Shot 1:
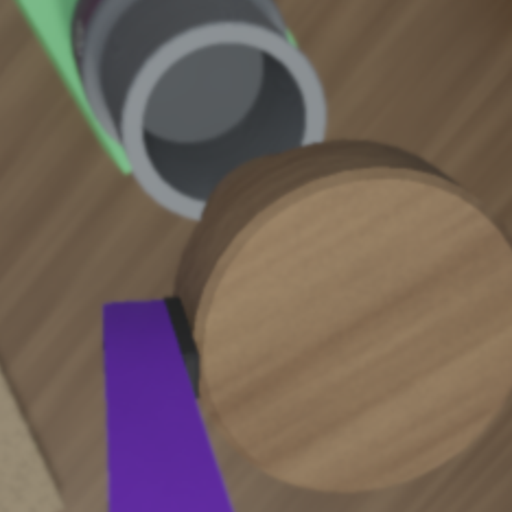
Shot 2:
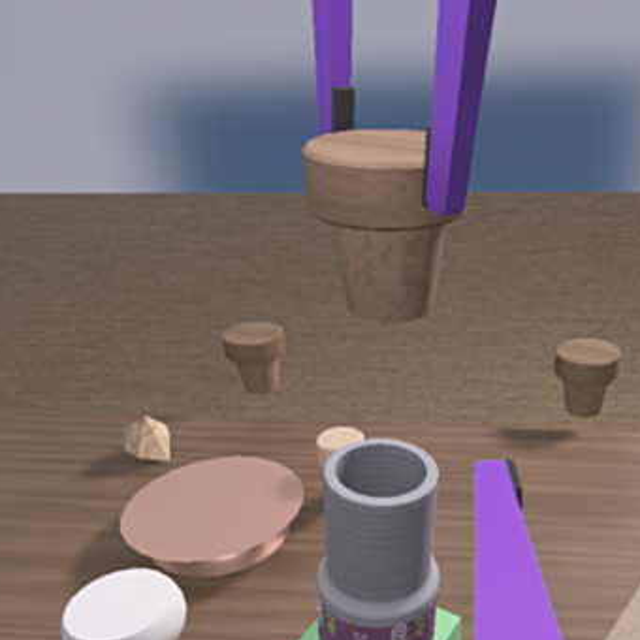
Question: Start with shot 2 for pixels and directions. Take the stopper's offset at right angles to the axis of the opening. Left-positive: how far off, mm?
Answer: -1.1 mm
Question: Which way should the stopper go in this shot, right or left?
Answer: It should go left.
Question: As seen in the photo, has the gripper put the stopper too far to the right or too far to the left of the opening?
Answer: It has put it too far to the right.
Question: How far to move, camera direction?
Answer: 1.7 mm away from the camera.
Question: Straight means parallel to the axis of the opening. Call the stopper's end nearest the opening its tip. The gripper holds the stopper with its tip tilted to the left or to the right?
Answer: The tip is tilted to the right.
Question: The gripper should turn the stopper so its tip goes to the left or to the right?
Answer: So the tip goes to the left.
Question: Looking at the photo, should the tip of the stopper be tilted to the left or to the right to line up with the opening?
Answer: To the left.
